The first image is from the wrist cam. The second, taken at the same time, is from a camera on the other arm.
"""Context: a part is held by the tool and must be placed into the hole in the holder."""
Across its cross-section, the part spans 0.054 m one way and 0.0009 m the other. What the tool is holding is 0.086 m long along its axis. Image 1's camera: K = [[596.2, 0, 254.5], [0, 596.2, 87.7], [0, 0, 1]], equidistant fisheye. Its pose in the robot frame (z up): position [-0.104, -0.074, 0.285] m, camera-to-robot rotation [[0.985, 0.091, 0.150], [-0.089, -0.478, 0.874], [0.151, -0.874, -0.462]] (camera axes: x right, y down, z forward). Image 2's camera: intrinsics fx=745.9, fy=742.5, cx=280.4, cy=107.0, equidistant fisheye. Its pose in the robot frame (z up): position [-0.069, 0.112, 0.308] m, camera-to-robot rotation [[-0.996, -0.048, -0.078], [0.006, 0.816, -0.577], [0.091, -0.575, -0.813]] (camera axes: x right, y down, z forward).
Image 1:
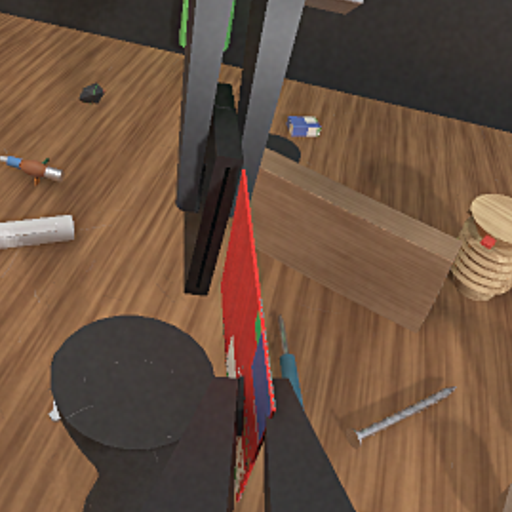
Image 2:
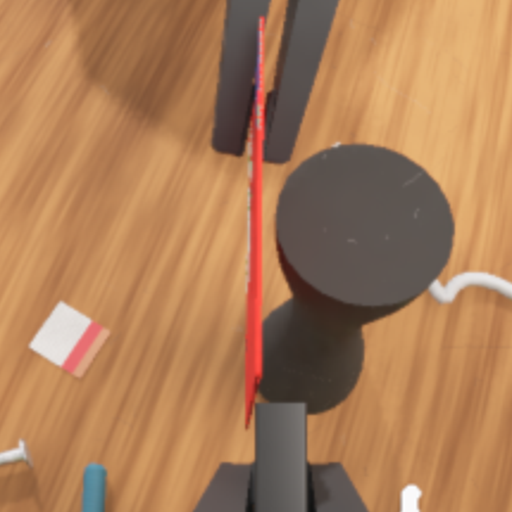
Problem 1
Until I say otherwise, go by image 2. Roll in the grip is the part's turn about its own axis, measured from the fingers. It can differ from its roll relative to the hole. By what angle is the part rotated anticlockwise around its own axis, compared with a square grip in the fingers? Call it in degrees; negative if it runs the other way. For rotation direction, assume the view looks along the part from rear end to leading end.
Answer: -9
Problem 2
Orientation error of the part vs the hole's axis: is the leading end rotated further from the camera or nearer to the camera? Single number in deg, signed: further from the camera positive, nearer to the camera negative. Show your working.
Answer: Leading end at (251, 406)
50 mm back along its center line: (253, 203)
If it were straight, that would be at (254, 196)
The difference has a component of 6.6 px further from the camera
At about 1.7 px/mm, that's 6.6 / 1.7 = 3.9 mm
Its rear end leans asin(3.9 / 50) = 4° that way, so its leading end points nearer to the camera
Final answer: -4
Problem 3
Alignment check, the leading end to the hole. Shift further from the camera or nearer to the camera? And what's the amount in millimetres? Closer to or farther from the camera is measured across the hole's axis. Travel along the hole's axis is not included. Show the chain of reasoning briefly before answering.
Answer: Image 2: leading end at (251, 406), hole at (280, 423)
Image 1: leading end at (231, 231), hole at (211, 232)
Let g be the gap along the axis, d the offset away from image 2's camera, and s the offset to the right in image 2
s ≈ -6.3 mm
In image 2 it looks 3.6 mm out along the axis: 0.99 g - 0.12 d = 3.6
In image 1 it looks 0.3 mm out along the axis: 0.62 g + 0.76 d - 0.18 s = 0.3
Solving: g = 3.2 mm, d = -3.7 mm
Final answer: 3.7 mm further
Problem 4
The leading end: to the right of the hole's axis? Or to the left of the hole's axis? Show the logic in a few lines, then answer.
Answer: Leading end at (251, 406), hole at (280, 423)
Gap along the axis ≈ 3.1 mm
Pushed straight in, it lands at (251, 421)
Its miss has a component of 29.5 px to the left
Scale that way ≈ 4.69 px/mm
Offset = 29.5 / 4.69 = 6.3 mm
Final answer: left
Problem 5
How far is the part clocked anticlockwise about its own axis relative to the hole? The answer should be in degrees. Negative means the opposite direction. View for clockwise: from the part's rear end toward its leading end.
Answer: 5
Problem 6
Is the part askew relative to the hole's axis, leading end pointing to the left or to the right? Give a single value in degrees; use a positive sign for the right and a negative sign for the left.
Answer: 0
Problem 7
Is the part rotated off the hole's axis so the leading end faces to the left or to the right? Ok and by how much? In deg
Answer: 0°
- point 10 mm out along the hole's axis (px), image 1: (212, 250)
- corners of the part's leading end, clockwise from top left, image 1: (241, 172), (244, 173), (223, 282), (221, 281)
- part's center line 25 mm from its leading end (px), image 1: (236, 285)
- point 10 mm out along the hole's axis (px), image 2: (280, 379)
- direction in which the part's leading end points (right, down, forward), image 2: [0.01, 0.81, -0.58]
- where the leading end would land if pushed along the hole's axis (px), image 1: (231, 226)
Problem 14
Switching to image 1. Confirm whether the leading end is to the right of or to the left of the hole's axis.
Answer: right
